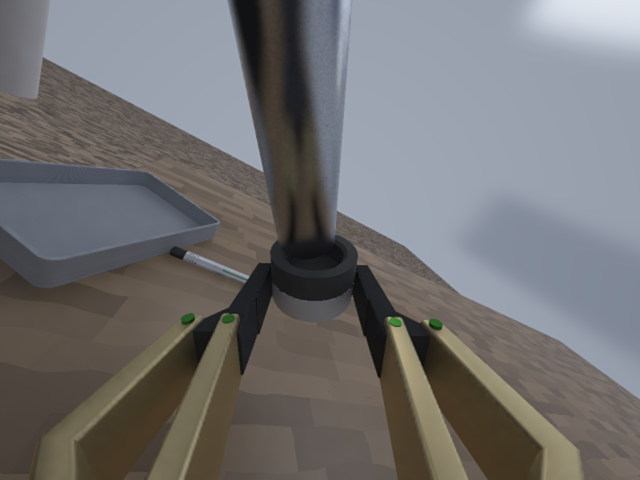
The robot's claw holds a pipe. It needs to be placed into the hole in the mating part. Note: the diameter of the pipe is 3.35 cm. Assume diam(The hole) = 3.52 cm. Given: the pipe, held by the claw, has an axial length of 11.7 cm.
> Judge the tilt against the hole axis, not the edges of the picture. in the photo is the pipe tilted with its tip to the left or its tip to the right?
right
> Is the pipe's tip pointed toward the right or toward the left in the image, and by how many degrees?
Toward the right, 3°
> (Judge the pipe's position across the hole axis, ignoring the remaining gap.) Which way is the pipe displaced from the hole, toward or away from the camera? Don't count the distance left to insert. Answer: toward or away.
away
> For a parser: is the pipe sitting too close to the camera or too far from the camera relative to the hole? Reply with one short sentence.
It is too far from the camera.
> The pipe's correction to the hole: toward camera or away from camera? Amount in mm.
Toward camera, 3.7 mm.
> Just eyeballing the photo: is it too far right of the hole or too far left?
It's too far left.
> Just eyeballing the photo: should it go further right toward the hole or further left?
It should go further right.
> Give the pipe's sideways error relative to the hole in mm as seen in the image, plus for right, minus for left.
-4.8 mm
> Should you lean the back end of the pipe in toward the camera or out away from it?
away
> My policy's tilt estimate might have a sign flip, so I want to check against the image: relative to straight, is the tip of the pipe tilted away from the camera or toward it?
The tip is tilted away from the camera.
